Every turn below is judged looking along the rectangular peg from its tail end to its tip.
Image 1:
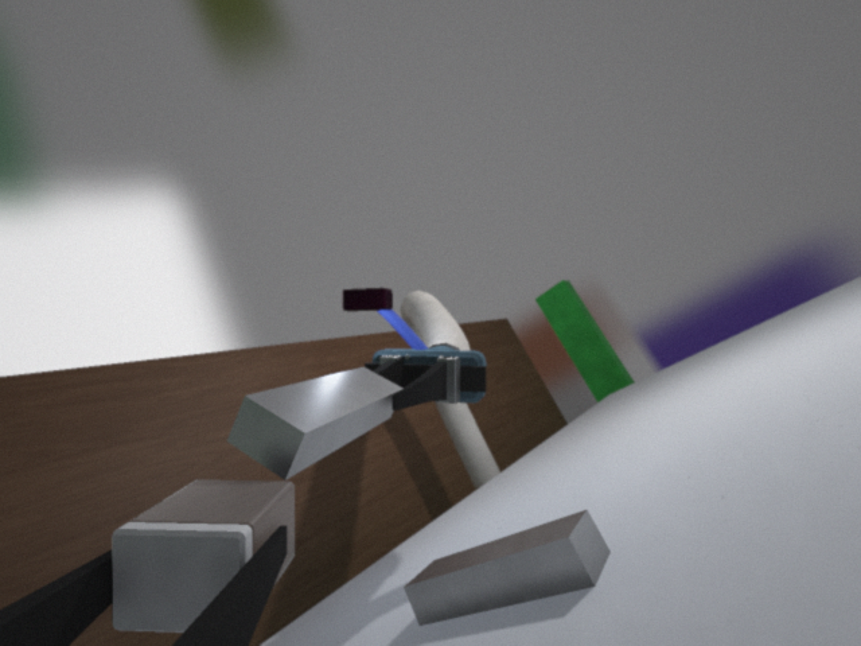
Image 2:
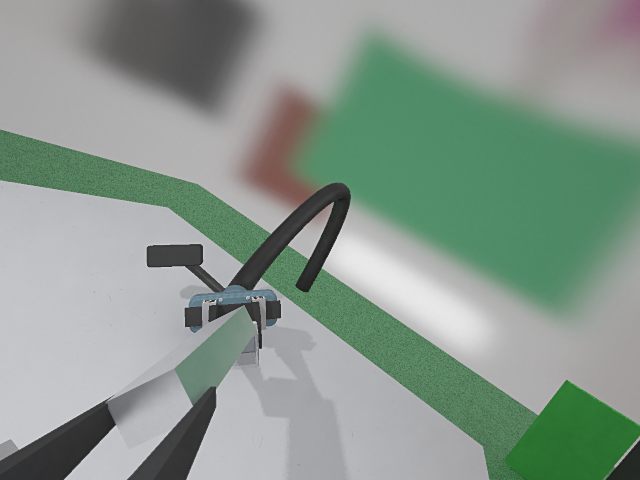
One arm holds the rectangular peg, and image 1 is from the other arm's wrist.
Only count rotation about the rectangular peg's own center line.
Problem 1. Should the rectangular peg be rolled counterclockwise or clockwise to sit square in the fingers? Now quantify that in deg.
clockwise, 25 deg
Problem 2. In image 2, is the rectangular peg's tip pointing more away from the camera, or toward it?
away
